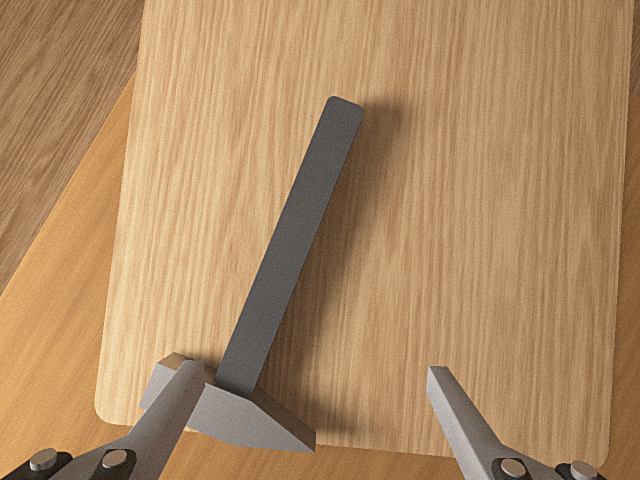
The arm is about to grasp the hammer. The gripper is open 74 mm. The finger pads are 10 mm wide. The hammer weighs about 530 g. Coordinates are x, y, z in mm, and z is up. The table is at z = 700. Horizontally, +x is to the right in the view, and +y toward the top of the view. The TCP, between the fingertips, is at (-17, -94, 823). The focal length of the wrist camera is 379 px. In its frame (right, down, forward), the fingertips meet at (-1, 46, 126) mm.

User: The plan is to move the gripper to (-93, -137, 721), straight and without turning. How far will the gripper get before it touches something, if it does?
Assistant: About 127 mm
